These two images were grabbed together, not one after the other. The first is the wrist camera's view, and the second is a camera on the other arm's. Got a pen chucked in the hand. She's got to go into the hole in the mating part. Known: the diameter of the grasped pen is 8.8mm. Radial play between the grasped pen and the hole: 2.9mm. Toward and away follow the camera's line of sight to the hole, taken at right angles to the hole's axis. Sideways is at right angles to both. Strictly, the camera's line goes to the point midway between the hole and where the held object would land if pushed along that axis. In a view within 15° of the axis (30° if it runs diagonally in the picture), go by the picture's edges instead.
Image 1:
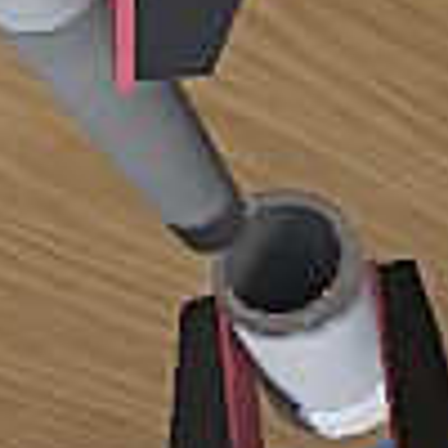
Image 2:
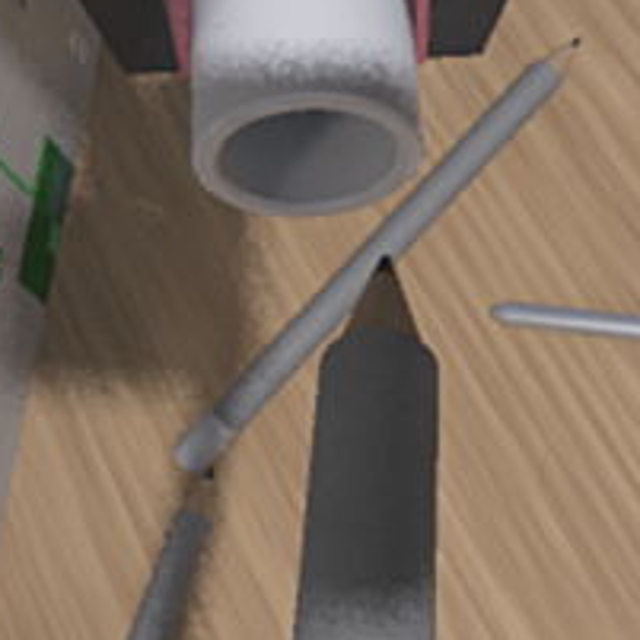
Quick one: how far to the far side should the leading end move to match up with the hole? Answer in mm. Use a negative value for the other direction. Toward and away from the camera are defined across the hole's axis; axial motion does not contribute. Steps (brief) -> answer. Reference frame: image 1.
Image 1: leading end at (217, 227), hole at (280, 257)
Image 2: leading end at (385, 258), hole at (308, 162)
Let g be the gap along the axis, d the offset away from image 1's camera, and s the offset to the right in image 1
s ≈ -4.7 mm
In image 1 it looks 6.7 mm out along the axis: 0.44 g + 0.9 d + 0.02 s = 6.7
In image 2 it looks 7.8 mm out along the axis: 0.85 g + 0.49 d + 0.19 s = 7.8
Solving: g = 8.2 mm, d = 3.5 mm
Answer: -3.5

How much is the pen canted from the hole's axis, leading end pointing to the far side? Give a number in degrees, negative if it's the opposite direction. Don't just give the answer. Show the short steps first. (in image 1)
If it were straight, the pen would be seen about 28° from end-on
It's seen about 9° from end-on
Its back end leans 28 - 9 = 19° to the near side, so its leading end points to the far side
Answer: 19
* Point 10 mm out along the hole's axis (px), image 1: (261, 224)
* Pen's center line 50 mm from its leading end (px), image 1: (172, 163)
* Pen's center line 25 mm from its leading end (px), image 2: (370, 520)
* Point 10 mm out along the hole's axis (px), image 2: (314, 272)
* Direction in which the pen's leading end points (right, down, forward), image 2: [0.08, -0.65, 0.76]
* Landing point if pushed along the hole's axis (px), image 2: (378, 168)
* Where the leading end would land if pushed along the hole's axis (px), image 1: (233, 254)

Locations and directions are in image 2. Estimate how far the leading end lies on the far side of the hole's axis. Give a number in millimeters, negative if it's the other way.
1.7
